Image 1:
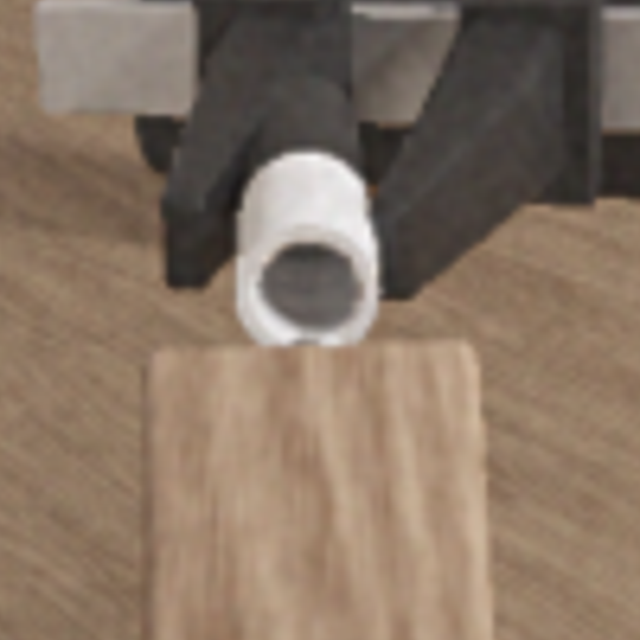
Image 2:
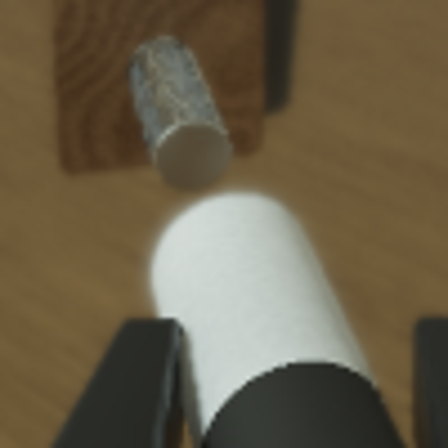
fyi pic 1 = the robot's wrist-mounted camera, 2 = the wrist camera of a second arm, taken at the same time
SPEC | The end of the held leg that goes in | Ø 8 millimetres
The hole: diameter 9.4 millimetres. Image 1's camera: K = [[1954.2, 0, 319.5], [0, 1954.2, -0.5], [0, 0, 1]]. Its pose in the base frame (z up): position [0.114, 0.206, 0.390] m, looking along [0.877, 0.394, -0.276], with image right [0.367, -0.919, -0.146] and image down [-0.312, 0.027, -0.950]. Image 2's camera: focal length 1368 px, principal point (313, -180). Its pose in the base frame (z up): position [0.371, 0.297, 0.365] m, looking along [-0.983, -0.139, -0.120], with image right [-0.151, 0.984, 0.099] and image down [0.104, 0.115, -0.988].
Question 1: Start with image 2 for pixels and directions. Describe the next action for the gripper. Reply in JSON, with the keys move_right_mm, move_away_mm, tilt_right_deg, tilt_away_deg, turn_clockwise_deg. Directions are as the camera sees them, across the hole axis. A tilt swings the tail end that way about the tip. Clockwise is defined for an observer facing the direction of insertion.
{"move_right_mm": 0.0, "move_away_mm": 0.0, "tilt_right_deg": 0, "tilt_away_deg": 0, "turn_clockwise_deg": 0}
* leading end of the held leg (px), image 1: (310, 379)
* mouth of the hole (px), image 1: (307, 292)
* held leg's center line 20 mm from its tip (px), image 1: (313, 487)
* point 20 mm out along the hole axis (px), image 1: (310, 377)
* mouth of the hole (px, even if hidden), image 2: (232, 267)
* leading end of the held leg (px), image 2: (192, 157)
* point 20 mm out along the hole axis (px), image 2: (193, 159)
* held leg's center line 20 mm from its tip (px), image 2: (163, 77)
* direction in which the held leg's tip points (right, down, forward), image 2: [0.24, 0.21, -0.95]
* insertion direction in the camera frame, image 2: [0.24, 0.21, -0.95]
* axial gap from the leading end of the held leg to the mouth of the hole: 2.0 cm
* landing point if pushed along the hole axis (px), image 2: (232, 267)
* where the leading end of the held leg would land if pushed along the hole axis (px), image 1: (307, 292)
